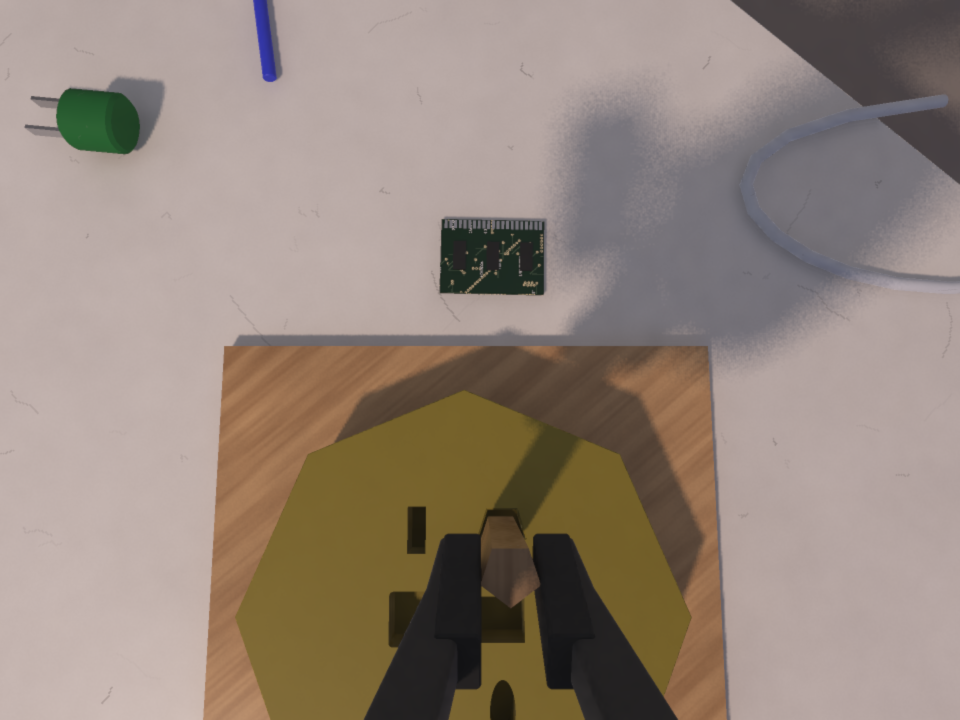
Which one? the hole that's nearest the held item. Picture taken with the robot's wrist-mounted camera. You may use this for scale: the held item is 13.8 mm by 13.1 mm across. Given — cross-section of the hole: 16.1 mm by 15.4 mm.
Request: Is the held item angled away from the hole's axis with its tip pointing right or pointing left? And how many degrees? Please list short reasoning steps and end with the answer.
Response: Tip at (500, 534)
50 mm back along its center line: (506, 559)
If it were straight, that would be at (506, 559)
The difference has a component of 0.0 px right
At about 3.84 px/mm, that's 0.0 / 3.84 = 0.0 mm
Its back end leans asin(0.0 / 50) = 0° that way
Answer: 0°
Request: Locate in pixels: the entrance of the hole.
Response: (502, 530)
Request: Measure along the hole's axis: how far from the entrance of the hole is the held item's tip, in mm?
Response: Can't tell exactly from nearly end-on: roughly 0 to 22 mm. A side view would settle it.
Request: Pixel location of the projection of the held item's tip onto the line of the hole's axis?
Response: (502, 531)
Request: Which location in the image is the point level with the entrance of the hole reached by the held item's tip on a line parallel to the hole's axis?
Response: (500, 532)
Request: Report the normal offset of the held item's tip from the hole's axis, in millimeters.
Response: 1.1
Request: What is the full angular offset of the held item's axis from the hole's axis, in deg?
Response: 0
